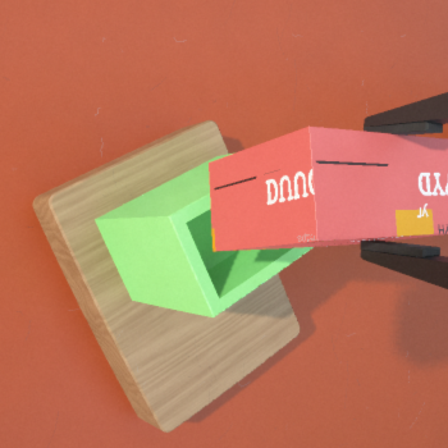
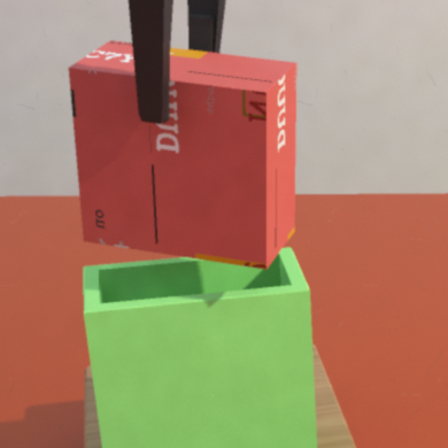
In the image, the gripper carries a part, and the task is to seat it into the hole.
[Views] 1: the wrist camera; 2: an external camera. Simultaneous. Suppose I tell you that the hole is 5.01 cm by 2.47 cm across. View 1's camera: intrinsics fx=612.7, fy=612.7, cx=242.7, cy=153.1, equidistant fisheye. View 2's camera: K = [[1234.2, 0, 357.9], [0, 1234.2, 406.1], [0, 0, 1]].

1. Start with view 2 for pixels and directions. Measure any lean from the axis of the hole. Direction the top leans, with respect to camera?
Toward the camera.

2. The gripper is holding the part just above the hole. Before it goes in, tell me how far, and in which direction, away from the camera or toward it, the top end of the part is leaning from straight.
5 degrees, toward the camera

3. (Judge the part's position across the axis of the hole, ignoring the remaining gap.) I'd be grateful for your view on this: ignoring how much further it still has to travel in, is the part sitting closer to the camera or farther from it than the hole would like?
closer

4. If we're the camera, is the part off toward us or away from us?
toward us

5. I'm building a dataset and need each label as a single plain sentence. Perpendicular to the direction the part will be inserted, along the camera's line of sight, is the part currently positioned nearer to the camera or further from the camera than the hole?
It is positioned nearer to the camera.

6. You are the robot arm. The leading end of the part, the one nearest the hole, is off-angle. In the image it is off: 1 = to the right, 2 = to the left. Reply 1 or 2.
2

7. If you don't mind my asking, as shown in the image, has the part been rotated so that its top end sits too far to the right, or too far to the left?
Its top end sits 3° too far to the right.

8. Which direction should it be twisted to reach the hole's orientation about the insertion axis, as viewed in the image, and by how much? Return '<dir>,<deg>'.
counterclockwise,26
